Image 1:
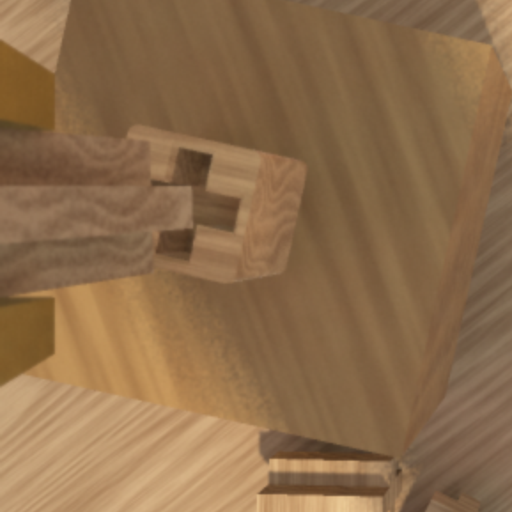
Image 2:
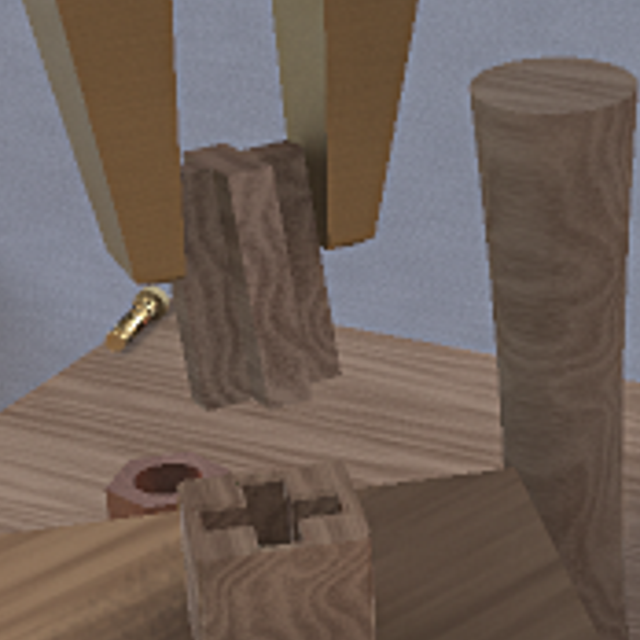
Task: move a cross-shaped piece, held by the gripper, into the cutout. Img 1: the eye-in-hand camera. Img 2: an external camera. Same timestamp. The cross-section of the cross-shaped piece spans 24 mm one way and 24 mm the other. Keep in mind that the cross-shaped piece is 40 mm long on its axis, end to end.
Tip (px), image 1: (133, 207)
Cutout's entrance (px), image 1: (181, 203)
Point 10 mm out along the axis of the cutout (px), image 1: (154, 202)
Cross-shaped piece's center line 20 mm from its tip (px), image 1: (31, 210)
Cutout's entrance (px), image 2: (272, 509)
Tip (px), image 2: (267, 388)
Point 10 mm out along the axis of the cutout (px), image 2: (268, 458)
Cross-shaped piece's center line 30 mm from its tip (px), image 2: (236, 216)
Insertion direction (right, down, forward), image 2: [0.00, 0.90, 0.44]
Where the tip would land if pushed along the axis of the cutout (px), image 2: (277, 525)
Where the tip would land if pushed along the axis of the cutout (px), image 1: (209, 209)
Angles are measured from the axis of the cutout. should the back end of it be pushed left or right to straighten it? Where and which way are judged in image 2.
right
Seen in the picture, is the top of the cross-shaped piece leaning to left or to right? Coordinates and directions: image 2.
left
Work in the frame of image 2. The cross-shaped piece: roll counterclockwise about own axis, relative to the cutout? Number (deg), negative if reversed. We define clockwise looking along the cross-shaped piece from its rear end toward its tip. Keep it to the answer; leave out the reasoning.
12
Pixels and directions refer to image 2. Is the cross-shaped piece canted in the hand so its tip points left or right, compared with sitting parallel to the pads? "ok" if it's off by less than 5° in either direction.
ok
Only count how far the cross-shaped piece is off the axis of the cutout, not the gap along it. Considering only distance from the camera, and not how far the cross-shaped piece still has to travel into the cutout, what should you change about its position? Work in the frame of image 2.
Move it farther from the camera
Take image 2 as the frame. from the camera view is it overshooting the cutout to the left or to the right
to the right
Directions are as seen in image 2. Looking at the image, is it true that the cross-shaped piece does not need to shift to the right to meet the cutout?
Yes
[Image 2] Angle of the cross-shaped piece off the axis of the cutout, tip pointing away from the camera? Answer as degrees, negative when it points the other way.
-8
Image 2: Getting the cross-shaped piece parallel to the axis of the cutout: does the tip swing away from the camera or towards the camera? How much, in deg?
Away, 8°
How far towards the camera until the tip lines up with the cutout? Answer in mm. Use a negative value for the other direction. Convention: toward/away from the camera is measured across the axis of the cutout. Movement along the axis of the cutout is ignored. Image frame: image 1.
-6
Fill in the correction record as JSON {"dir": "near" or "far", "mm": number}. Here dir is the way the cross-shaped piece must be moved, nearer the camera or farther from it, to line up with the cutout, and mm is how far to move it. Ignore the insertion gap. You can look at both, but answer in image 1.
{"dir": "far", "mm": 6}
